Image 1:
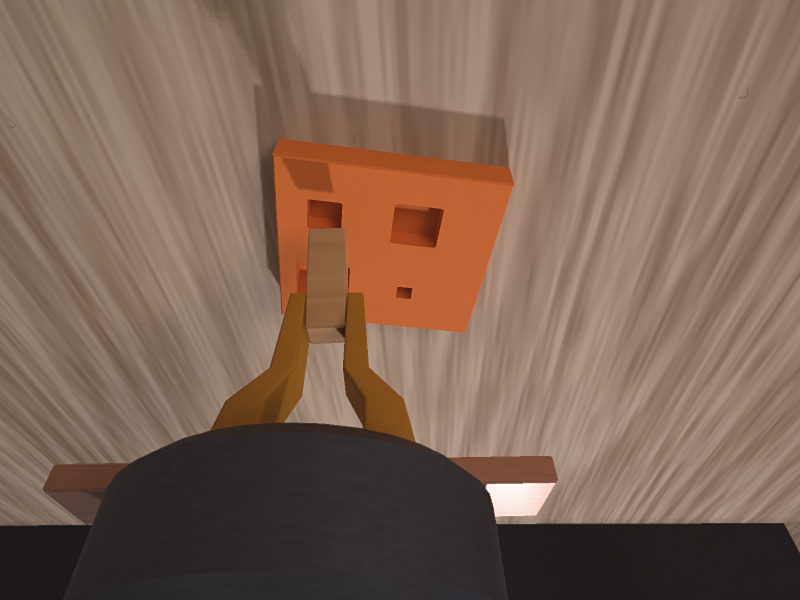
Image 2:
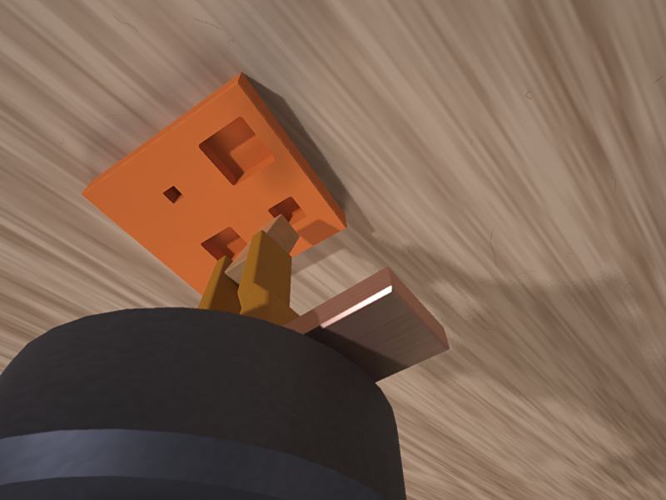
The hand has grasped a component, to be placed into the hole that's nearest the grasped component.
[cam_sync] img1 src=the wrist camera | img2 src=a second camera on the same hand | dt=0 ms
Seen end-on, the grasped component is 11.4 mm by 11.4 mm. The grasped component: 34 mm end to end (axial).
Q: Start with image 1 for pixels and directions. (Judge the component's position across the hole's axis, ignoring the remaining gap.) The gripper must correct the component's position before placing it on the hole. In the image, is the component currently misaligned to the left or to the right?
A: To the right

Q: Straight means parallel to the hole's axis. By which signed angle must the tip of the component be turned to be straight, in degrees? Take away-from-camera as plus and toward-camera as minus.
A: +15.4°

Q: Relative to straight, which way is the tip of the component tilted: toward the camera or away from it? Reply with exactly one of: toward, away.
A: toward

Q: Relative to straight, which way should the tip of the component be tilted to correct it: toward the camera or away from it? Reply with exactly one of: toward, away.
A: away

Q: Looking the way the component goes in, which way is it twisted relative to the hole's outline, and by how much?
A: Counterclockwise, 6.3°

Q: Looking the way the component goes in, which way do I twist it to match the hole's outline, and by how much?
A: Clockwise, 6.3°

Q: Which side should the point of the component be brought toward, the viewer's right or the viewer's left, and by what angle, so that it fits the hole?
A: The viewer's right, 8.9°

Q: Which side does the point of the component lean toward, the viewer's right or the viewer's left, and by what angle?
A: The viewer's left, 8.9°
